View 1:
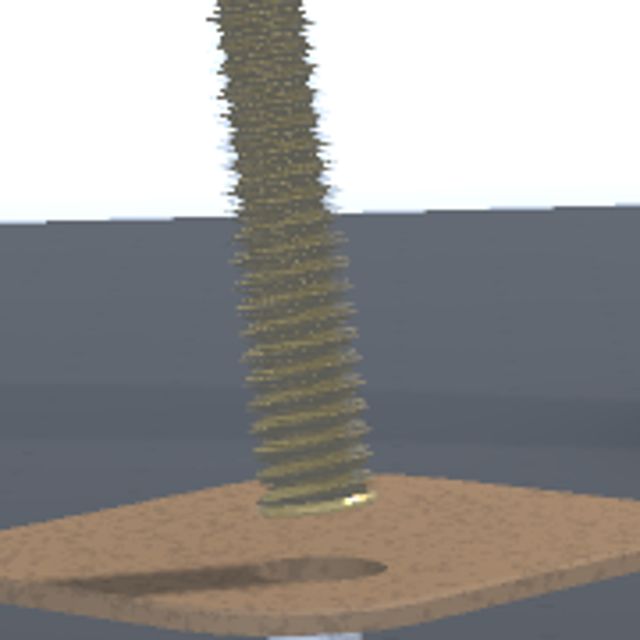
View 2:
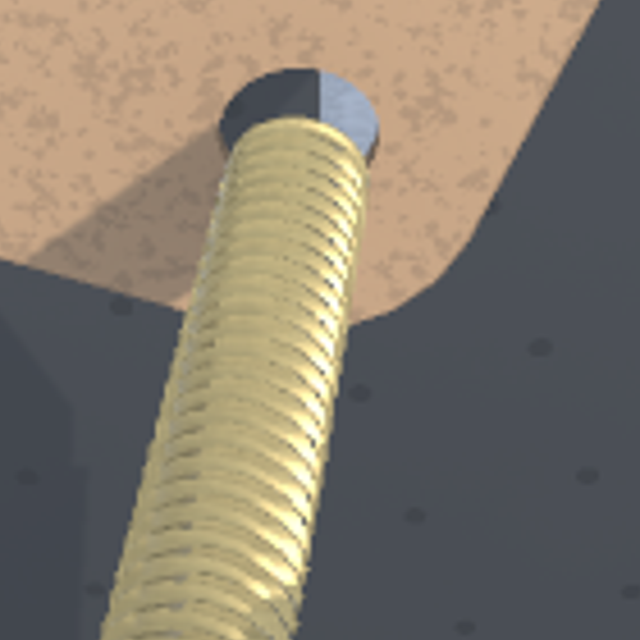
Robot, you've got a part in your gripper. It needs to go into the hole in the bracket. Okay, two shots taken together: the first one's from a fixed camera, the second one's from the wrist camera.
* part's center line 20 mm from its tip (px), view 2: (258, 361)
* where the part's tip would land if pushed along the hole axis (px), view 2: (298, 133)
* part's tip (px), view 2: (298, 174)
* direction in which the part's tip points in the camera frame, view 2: [0.20, -0.61, 0.77]
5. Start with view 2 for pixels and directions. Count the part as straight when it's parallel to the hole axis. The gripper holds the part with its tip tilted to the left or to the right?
The tip is tilted to the right.
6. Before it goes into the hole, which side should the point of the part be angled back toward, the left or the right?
It should be angled back toward the left.
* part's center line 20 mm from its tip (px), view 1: (289, 262)
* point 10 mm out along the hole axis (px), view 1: (316, 446)
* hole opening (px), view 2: (298, 135)
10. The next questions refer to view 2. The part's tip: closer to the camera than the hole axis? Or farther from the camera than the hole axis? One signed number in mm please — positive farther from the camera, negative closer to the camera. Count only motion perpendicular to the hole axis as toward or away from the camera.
-0.2
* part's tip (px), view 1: (318, 509)
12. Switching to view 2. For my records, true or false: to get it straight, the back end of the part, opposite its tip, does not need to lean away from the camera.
False
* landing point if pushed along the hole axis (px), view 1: (319, 568)
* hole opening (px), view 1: (317, 569)
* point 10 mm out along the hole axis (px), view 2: (298, 223)
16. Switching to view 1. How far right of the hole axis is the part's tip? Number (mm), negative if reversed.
0.1
